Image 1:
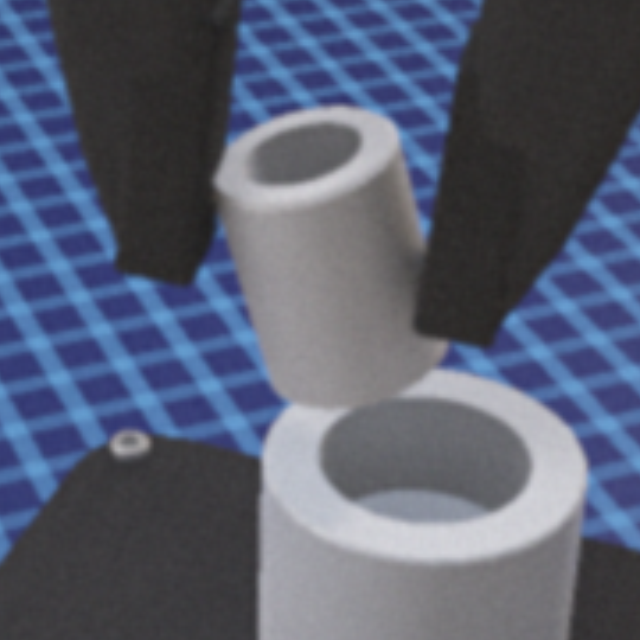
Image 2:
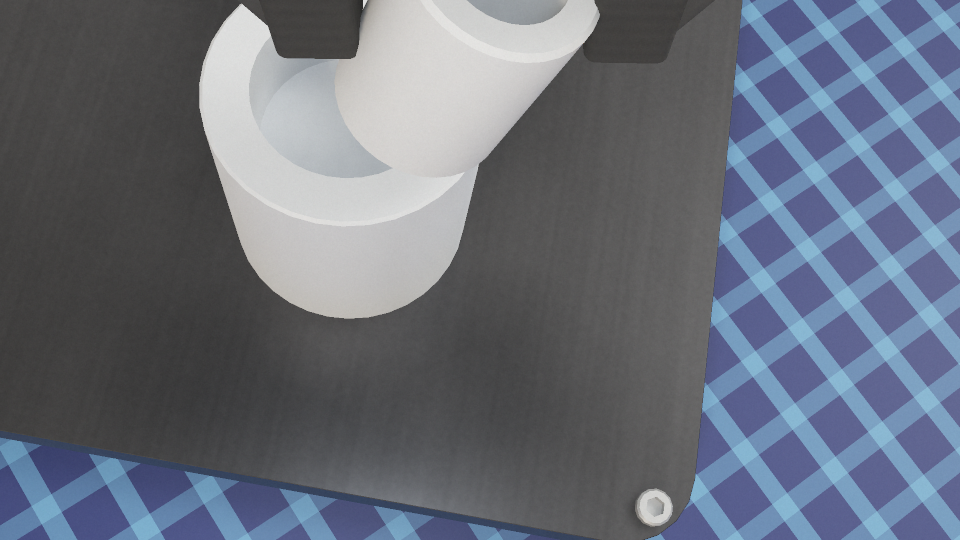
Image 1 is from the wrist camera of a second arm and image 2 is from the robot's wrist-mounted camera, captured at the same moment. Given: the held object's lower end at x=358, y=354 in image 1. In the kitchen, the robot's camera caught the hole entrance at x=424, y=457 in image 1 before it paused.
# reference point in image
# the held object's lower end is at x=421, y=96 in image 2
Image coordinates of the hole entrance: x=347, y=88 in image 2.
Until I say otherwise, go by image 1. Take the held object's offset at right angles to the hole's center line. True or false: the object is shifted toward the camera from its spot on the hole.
False
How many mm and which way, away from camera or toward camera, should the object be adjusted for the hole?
5.8 mm toward the camera.
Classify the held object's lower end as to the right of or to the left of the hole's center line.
Left
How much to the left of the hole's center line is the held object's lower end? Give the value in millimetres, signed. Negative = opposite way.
7.5
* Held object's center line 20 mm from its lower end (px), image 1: x=311, y=188
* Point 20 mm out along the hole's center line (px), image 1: x=437, y=292
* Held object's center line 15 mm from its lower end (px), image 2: x=471, y=19
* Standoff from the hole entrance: 8.3 mm
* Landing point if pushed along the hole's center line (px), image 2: x=417, y=131
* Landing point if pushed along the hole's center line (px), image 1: x=354, y=420
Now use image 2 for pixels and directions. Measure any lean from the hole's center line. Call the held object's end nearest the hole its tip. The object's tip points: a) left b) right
a
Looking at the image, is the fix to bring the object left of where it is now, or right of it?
The fix is to bring it left.
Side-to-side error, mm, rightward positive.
8.1 mm
